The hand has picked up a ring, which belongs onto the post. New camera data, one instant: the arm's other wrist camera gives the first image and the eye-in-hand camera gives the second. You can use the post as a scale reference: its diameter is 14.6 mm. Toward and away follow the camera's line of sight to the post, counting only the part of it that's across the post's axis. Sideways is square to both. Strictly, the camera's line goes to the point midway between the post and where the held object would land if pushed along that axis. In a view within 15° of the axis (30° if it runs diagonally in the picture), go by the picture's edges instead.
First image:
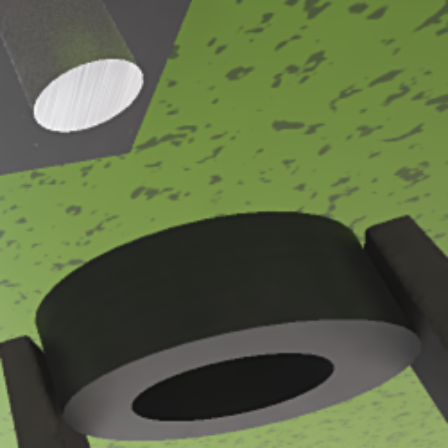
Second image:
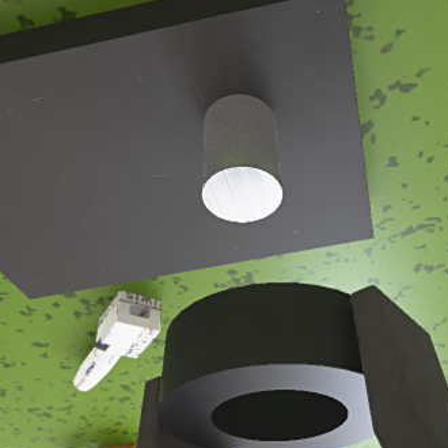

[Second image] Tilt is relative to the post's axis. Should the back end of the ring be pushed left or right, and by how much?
Right, 2.5°

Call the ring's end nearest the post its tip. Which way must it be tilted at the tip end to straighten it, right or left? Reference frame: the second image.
left

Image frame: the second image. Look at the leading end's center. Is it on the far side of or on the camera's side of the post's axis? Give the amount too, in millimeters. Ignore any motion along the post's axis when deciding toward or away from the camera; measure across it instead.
Far side, 5.9 mm
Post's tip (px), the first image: [87, 97]
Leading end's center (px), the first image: [185, 292]
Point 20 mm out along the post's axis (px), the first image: [144, 214]
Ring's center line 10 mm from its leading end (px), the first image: [218, 367]
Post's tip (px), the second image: [242, 195]
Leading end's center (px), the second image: [278, 343]
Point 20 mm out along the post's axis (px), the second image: [245, 284]
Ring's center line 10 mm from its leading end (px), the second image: [279, 400]
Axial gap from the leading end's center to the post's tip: 28.1 mm
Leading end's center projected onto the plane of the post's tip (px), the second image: [269, 215]
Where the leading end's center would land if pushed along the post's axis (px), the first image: [103, 123]

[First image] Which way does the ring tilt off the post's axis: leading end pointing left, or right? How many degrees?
Right, 2.1°
